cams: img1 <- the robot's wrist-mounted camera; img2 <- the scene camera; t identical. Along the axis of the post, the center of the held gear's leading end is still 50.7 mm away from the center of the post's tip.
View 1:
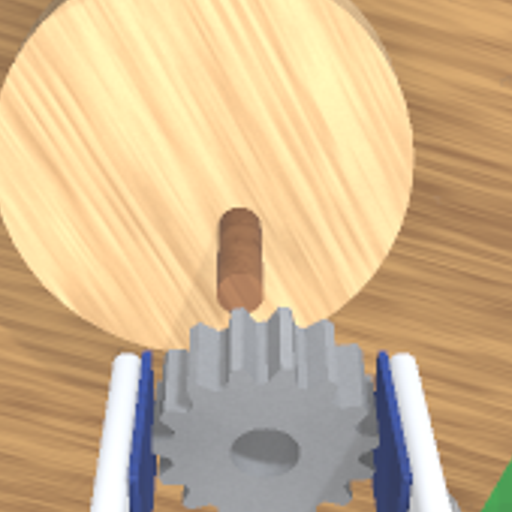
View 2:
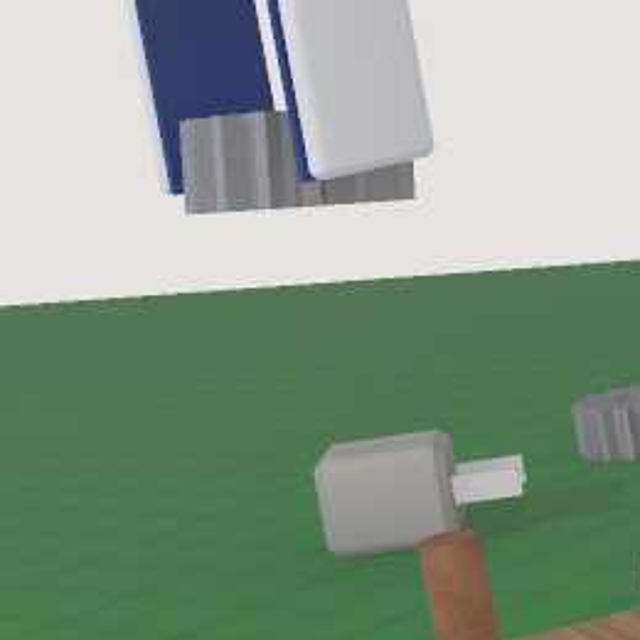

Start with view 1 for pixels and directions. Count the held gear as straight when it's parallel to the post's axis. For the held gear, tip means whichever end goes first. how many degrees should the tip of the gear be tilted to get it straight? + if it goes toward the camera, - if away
-7.6°
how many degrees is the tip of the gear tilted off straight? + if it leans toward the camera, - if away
+7.6°
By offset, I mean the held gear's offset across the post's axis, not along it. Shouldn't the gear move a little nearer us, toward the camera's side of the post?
No
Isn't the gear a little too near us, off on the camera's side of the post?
Yes
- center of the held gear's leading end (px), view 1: (264, 391)
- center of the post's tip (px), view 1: (240, 294)
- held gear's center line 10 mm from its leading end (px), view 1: (264, 438)
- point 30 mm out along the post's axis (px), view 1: (241, 382)
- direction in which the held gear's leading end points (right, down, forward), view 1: [0.01, -0.69, 0.72]
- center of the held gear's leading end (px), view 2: (300, 206)
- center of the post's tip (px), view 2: (449, 538)
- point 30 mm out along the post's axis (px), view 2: (411, 332)
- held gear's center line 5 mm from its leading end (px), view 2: (297, 171)
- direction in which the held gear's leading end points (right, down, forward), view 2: [0.07, 1.00, -0.01]
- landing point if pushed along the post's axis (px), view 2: (366, 560)
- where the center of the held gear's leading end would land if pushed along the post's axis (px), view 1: (258, 235)
